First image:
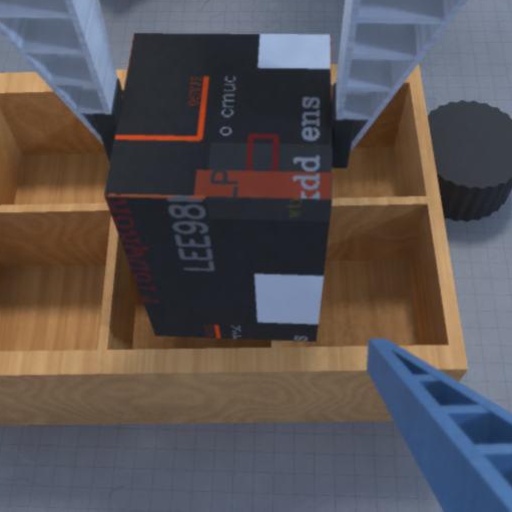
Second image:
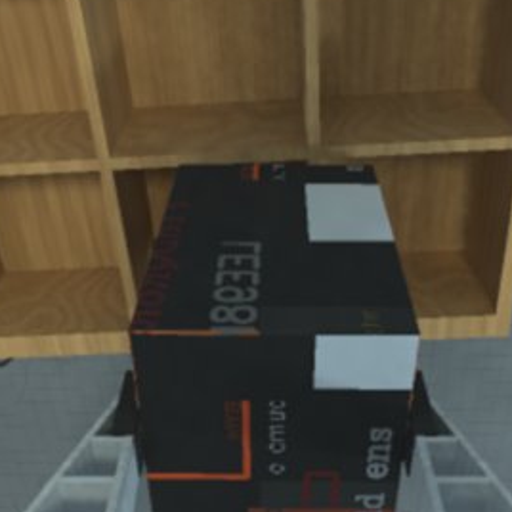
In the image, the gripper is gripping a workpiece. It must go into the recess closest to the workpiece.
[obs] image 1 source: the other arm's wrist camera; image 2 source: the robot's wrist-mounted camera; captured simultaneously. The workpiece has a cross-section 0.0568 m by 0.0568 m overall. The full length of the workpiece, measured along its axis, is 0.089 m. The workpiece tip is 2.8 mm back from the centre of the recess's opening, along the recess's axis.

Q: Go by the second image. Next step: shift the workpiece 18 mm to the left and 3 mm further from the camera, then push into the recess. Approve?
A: Not yet. Turn the workpiece 3° anticlockwise, as seen from its back end. Then make that move, and slide it straight in.
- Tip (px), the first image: [239, 268]
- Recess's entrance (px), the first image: [191, 274]
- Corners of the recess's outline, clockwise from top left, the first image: [120, 210], [268, 207], [271, 347], [107, 349]
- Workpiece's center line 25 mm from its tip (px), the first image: [236, 233]
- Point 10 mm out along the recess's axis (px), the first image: [189, 262]
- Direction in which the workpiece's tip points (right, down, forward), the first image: [0.04, 0.51, 0.86]
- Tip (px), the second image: [275, 250]
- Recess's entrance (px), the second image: [219, 251]
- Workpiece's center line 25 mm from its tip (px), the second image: [275, 291]
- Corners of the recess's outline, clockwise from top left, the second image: [111, 169], [308, 159], [312, 323], [142, 331]
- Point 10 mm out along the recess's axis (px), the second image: [217, 267]
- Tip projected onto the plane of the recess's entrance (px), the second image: [275, 246]
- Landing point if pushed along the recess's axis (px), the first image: [240, 271]
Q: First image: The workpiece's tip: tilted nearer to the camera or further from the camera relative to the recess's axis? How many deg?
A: Nearer, 1°
